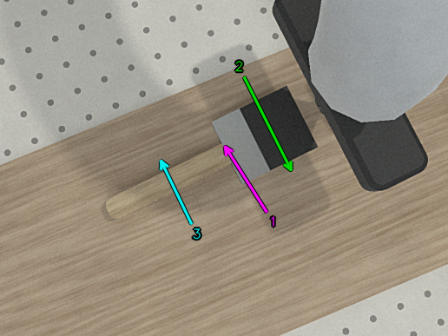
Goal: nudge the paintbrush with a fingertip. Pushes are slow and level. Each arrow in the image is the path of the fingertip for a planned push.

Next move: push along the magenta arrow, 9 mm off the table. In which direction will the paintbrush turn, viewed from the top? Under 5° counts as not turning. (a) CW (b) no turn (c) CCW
b
